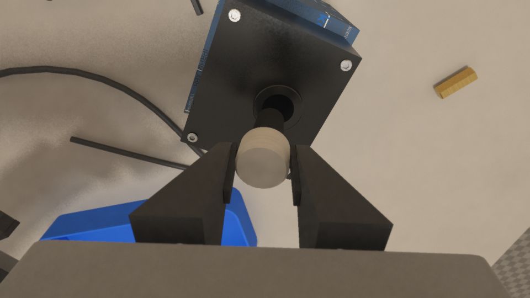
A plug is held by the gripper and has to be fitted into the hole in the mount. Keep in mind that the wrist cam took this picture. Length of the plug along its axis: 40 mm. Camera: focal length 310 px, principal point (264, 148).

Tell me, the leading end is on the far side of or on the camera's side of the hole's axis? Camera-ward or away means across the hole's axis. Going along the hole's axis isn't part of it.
Far side
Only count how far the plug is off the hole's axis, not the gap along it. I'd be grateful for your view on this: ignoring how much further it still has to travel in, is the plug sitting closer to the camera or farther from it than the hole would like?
farther
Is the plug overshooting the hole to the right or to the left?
left
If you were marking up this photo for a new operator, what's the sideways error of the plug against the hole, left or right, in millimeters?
Left, 3.7 mm
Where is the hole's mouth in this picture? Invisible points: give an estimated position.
(277, 109)
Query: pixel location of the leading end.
(270, 120)
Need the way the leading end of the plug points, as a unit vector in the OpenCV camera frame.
[0.10, -0.53, 0.84]
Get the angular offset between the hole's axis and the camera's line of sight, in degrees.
25 degrees
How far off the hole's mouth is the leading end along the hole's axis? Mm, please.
1.6 mm
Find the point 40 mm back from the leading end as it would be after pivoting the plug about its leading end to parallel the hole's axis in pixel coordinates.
(270, 169)
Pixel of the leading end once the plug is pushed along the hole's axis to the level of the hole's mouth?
(270, 118)
